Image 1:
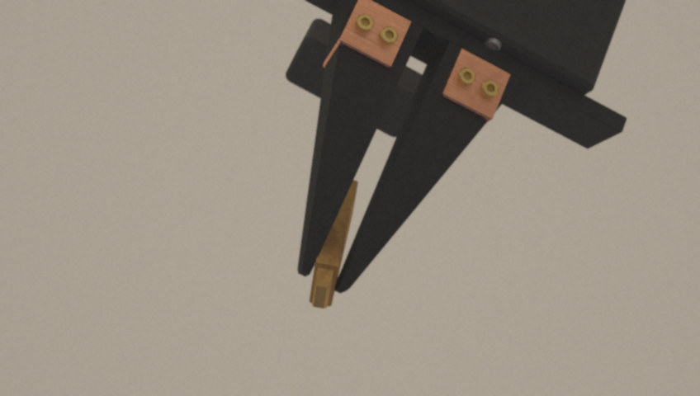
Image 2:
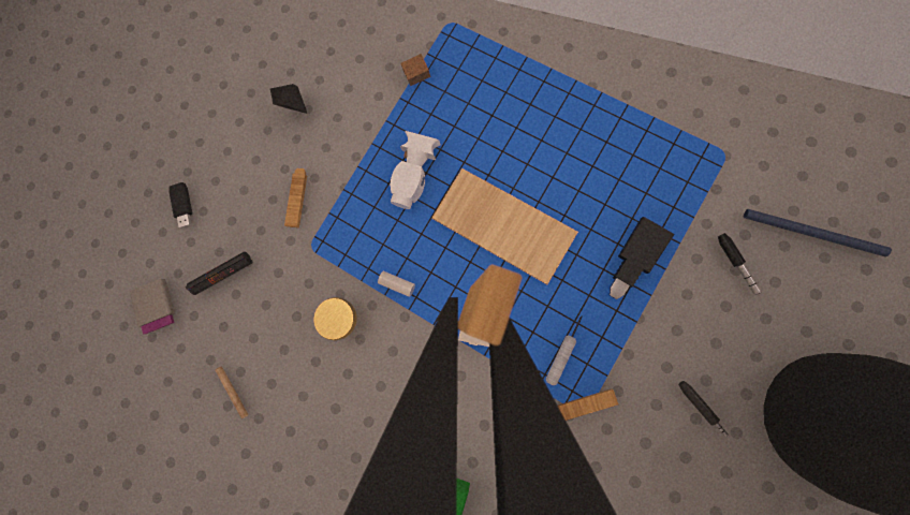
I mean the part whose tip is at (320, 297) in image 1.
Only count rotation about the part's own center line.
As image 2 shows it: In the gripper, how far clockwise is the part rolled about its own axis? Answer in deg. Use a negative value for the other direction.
19
